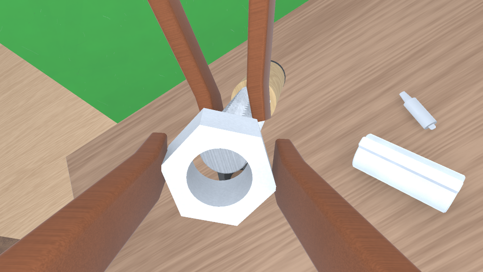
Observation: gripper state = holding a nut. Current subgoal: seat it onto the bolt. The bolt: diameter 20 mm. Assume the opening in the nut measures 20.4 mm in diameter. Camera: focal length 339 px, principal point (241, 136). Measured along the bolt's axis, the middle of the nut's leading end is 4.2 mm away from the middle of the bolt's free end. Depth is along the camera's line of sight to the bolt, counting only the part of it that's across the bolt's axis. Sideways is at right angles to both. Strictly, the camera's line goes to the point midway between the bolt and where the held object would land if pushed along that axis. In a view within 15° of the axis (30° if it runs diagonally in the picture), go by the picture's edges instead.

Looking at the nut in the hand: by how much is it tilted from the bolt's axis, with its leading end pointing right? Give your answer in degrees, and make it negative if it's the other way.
-12
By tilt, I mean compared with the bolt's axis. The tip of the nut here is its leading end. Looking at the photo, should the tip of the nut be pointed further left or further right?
It should be pointed further right.
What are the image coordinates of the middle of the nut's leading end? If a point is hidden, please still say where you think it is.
(220, 155)
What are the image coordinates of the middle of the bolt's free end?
(223, 150)
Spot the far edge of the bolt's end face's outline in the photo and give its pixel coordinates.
(212, 169)
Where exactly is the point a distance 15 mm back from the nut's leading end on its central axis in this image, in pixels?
(219, 175)
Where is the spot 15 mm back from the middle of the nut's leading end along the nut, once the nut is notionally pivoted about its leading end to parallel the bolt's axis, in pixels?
(209, 174)
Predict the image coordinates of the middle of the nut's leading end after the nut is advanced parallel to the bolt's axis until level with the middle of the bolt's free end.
(223, 150)
